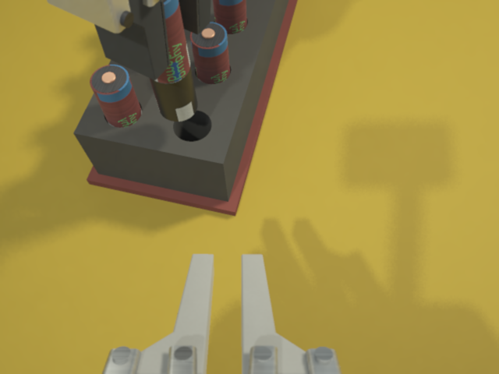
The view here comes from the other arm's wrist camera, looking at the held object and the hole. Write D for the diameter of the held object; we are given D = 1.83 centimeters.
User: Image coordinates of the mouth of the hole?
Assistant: [192, 125]
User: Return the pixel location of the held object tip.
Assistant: [178, 106]
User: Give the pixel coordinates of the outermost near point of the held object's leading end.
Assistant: [182, 121]
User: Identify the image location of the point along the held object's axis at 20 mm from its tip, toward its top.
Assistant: [171, 77]
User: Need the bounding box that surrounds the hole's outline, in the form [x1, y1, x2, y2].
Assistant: [173, 110, 211, 141]
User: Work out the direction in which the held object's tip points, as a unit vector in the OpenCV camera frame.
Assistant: [0.02, 0.47, 0.88]
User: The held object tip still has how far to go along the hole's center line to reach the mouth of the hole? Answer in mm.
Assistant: 17.8 mm
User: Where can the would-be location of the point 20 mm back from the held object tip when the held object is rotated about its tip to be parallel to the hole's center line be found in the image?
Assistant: [171, 77]
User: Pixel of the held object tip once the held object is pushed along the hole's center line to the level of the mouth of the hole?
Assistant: [184, 128]
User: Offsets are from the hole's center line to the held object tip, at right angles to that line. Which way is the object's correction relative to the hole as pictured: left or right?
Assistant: Right
